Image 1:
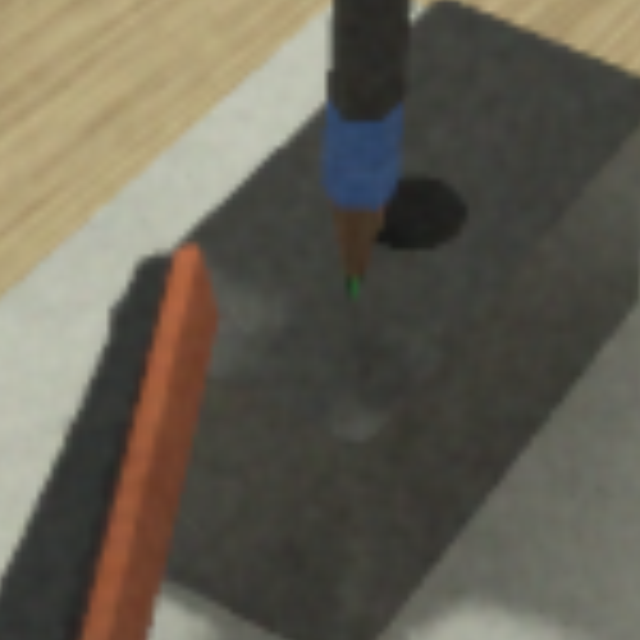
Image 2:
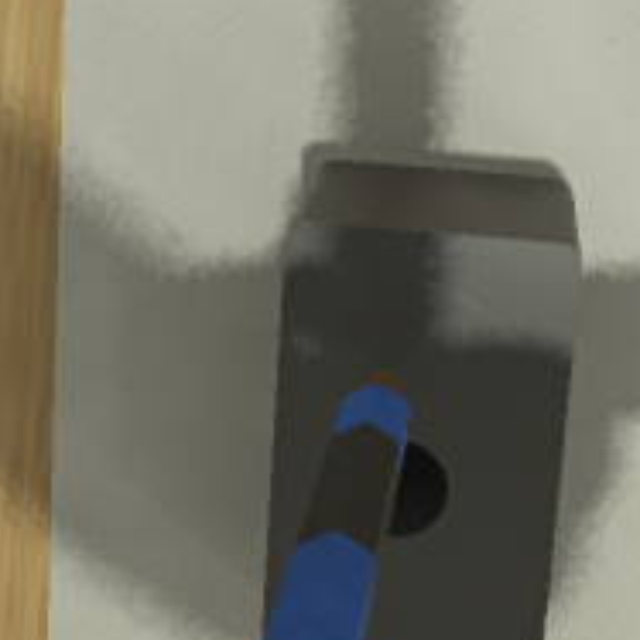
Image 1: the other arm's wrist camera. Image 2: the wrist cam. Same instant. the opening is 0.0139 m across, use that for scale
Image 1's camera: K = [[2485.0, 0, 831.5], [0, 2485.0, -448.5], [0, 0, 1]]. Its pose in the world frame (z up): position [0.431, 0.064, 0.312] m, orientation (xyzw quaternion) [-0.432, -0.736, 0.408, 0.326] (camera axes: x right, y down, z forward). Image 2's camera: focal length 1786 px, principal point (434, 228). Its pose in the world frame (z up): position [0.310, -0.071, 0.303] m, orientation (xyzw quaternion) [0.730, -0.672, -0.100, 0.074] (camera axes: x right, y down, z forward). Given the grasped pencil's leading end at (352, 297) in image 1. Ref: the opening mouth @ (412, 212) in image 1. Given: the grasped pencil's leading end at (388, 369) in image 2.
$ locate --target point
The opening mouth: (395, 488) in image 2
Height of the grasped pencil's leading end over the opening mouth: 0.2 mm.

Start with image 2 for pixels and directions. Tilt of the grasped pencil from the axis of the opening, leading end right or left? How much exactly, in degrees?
1 deg right
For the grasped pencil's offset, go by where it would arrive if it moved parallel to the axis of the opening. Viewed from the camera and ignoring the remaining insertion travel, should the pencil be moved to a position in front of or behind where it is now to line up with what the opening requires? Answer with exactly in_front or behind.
behind
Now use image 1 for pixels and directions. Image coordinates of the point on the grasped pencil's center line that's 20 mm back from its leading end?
(360, 174)
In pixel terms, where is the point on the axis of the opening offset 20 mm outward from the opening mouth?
(420, 91)
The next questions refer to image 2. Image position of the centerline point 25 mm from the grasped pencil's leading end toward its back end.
(370, 437)
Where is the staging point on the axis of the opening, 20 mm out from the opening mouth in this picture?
(384, 552)
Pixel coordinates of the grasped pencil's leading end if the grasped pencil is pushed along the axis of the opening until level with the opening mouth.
(388, 369)
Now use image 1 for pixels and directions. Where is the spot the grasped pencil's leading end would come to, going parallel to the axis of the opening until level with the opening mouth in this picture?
(352, 298)
